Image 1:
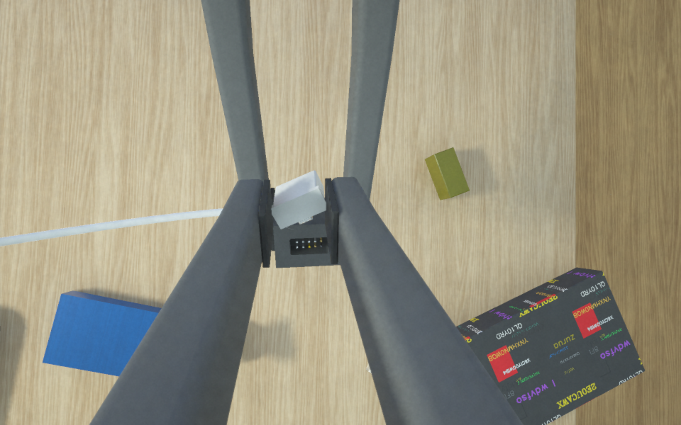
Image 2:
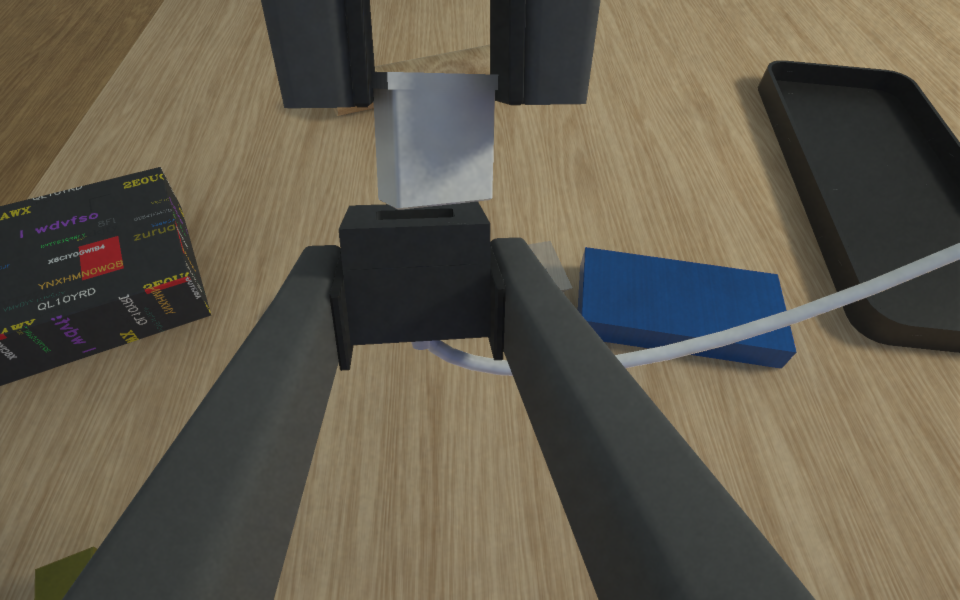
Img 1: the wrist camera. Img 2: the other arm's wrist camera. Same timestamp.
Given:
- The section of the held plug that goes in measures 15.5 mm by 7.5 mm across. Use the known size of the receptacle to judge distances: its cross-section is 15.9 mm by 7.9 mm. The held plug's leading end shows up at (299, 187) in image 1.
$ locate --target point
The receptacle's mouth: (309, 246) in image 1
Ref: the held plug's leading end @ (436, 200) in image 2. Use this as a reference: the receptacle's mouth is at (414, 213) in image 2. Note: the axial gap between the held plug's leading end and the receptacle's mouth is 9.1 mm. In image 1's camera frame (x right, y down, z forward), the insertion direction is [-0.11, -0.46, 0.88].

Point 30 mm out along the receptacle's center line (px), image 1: (312, 292)
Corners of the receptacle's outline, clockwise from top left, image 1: (289, 238), (328, 237), (328, 253), (290, 255)
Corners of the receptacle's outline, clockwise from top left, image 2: (376, 210), (452, 208), (455, 217), (374, 220)
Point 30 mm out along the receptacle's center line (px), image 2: (406, 52)
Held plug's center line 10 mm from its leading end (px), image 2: (435, 129)
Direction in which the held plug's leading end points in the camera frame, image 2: [-0.02, 0.93, 0.38]
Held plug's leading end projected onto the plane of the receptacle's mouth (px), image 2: (438, 259)
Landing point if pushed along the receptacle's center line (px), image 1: (299, 177)
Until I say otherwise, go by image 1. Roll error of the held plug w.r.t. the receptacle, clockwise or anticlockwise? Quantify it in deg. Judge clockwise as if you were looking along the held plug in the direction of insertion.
24 degrees anticlockwise
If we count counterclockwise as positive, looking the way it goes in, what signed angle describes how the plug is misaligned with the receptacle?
24°
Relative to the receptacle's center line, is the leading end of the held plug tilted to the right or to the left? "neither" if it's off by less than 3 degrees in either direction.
neither
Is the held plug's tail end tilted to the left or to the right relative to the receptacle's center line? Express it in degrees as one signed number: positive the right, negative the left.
-2
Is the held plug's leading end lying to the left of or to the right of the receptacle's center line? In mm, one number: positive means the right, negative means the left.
-2.2
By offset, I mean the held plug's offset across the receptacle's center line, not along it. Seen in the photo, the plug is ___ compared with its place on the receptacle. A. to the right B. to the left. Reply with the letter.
B
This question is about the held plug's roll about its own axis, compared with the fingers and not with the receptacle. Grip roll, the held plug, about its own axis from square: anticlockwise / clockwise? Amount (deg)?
24 degrees anticlockwise
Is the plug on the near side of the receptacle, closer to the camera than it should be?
Yes
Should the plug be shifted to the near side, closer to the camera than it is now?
No
